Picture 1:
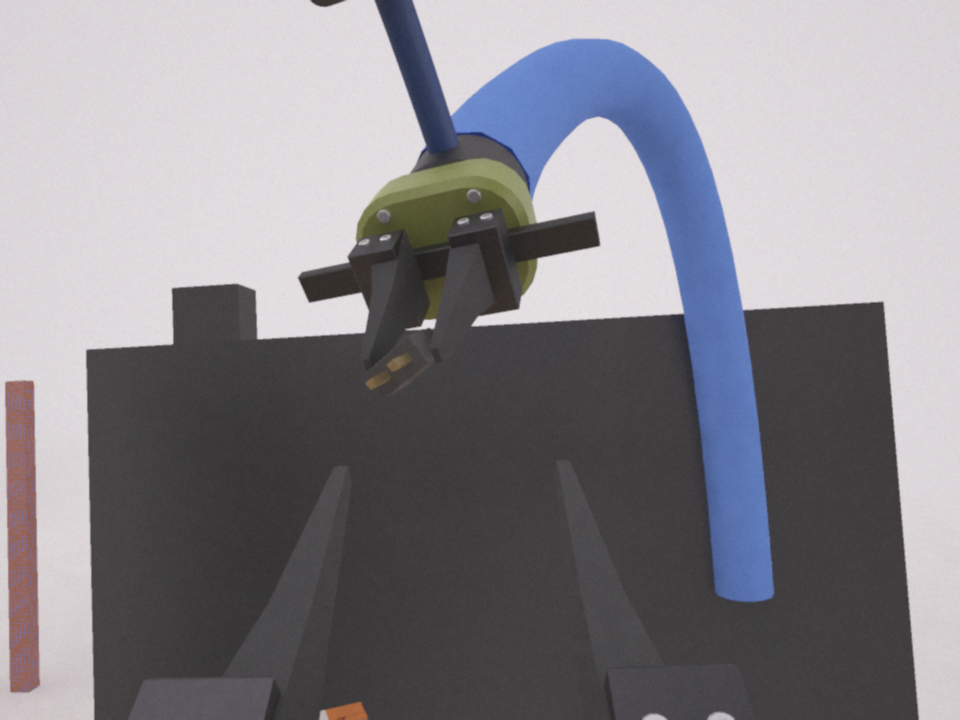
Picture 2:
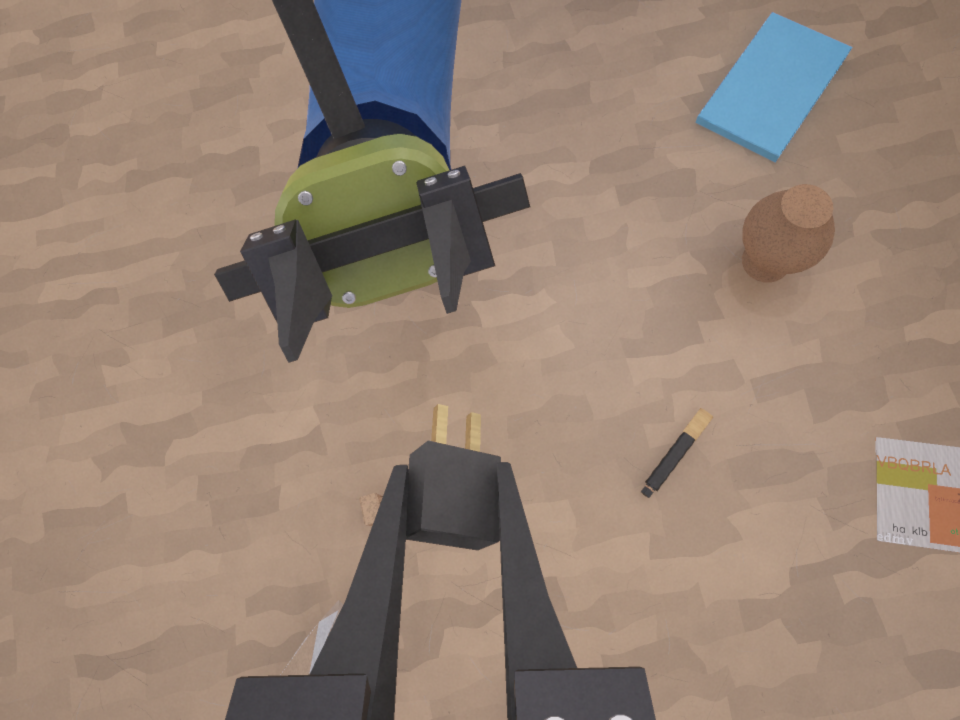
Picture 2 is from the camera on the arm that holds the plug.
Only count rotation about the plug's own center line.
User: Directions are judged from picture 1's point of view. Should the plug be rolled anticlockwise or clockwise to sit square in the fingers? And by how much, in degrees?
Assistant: 29° clockwise
